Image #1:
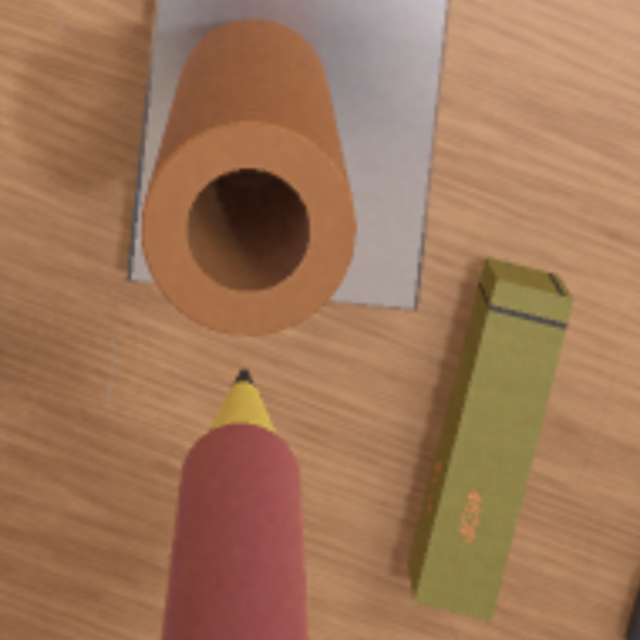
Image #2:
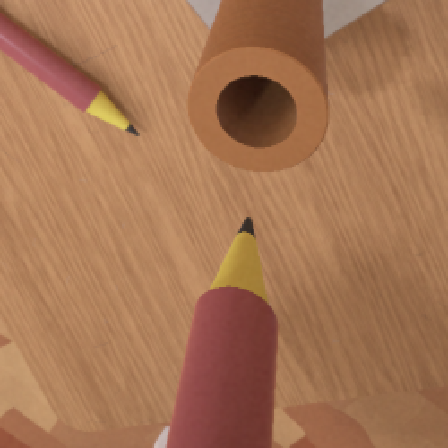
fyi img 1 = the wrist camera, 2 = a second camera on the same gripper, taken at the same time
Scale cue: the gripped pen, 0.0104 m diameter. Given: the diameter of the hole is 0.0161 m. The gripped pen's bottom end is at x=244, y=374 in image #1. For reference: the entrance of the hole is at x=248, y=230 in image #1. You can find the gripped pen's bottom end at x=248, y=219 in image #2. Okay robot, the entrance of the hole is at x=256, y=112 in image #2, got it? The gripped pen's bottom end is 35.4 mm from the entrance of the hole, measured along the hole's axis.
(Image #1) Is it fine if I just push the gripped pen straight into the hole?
Yes. It's lined up and straight, so slide it straight in.

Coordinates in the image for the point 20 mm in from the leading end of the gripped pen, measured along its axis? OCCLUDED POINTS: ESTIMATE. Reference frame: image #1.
x=240, y=484

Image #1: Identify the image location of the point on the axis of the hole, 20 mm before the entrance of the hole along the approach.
x=246, y=293

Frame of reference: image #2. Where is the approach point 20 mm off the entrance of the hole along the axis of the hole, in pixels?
x=247, y=168

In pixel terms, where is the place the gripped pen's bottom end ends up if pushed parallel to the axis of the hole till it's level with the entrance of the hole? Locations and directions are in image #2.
x=263, y=106

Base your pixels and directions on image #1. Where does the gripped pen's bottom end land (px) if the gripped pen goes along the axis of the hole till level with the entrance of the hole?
x=248, y=244

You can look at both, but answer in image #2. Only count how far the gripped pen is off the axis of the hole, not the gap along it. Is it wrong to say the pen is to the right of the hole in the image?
No

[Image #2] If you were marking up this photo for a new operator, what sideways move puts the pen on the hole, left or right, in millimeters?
Left, 1.2 mm
